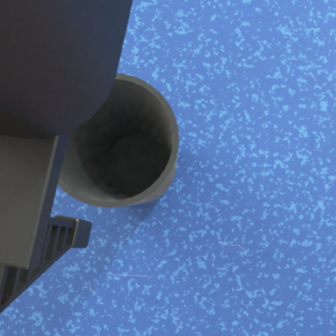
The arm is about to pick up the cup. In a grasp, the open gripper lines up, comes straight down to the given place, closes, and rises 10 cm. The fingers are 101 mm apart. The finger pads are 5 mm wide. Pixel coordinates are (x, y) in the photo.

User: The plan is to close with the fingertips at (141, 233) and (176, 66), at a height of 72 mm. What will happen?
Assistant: It slips out as the fingers close.
